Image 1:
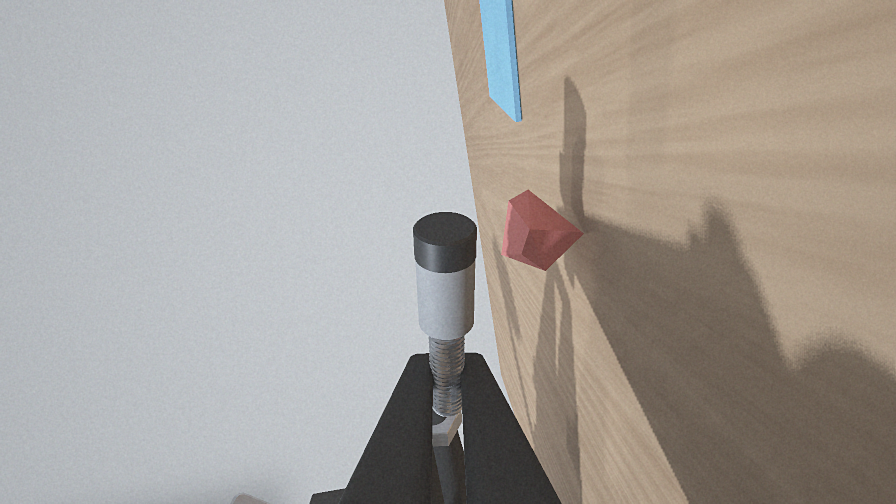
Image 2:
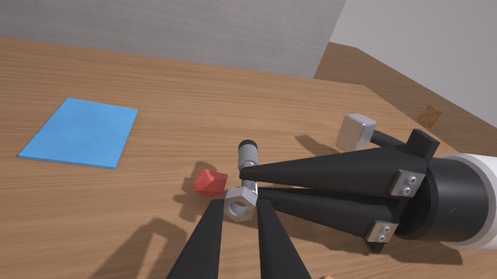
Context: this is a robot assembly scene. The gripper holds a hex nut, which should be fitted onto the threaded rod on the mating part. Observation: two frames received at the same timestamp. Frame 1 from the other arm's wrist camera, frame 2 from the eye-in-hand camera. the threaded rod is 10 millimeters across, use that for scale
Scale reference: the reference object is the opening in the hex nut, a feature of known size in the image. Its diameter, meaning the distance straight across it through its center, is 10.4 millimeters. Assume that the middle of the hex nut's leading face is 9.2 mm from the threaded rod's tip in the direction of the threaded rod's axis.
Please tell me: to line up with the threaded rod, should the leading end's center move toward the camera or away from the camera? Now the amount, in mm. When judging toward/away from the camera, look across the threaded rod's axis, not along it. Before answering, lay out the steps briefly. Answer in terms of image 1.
Image 1: leading end at [432, 410], threaded rod at [447, 404]
Image 2: leading end at [241, 199], threaded rod at [249, 197]
Let g be the gap along the axis, d the offset away from image 1's camera, and s the offset to the right in image 1
s ≈ -4.7 mm
In image 1 it looks 1.7 mm out along the axis: 0.64 g - 0.77 d - 0.02 s = 1.7
In image 2 it looks -4.3 mm across the axis (right is positive): -0.97 d - 0.24 s = -4.3
Solving: g = 9.2 mm, d = 5.6 mm
Answer: toward, 5.6 mm
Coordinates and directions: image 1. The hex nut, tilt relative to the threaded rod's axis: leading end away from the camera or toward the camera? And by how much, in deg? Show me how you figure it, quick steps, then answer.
Leading end at [432, 410]
10 mm back along its center line: [434, 425]
If it were straight, that would be at [433, 430]
The difference has a component of 4.6 px away from the camera
At about 2.53 px/mm, that's 4.6 / 2.53 = 1.8 mm
Its back end leans asin(1.8 / 10) = 10° that way, so its leading end points toward the camera
Answer: toward, 10 degrees
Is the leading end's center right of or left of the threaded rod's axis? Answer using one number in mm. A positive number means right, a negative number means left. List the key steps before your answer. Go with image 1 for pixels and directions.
Leading end at [432, 410], threaded rod at [447, 404]
Gap along the axis ≈ 9.2 mm
Pushed straight on, it lands at [431, 390]
Its miss has a component of 15.6 px left
Scale that way ≈ 3.28 px/mm
Offset = 15.6 / 3.28 = 4.8 mm
Answer: -4.8
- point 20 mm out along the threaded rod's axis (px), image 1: [448, 445]
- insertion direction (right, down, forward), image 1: [-0.01, -0.83, -0.55]
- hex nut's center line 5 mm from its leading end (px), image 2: [240, 204]
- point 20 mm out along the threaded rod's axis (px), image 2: [250, 220]
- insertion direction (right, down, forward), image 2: [-0.02, -0.44, 0.90]
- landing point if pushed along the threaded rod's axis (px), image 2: [241, 189]
